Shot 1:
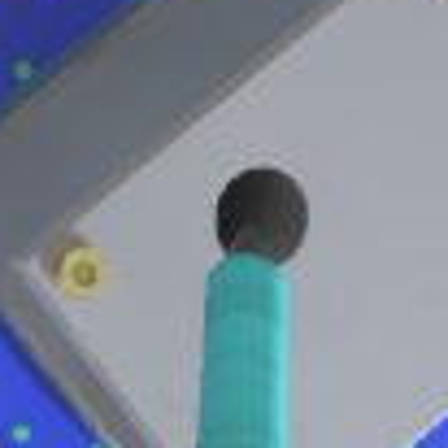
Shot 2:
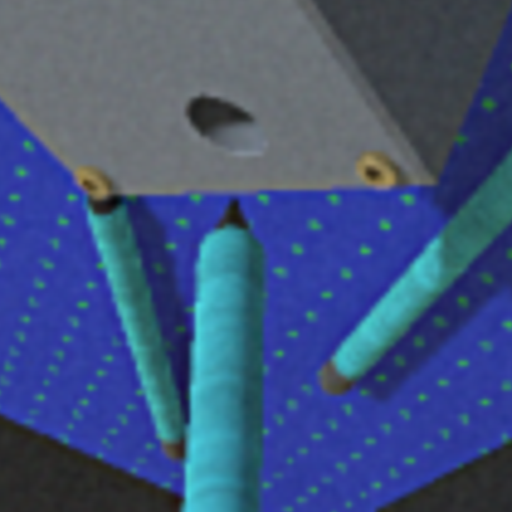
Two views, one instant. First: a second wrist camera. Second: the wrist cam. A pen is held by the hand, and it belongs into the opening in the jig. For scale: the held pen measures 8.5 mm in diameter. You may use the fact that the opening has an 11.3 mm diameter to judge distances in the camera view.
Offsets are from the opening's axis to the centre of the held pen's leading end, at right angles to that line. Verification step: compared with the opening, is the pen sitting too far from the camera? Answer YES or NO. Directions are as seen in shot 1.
NO

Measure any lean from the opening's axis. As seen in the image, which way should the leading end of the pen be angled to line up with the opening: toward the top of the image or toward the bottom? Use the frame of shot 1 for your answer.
bottom

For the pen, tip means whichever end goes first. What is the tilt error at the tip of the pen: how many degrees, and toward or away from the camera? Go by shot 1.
8° away from the camera

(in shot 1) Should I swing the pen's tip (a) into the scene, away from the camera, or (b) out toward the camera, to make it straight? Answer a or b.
b
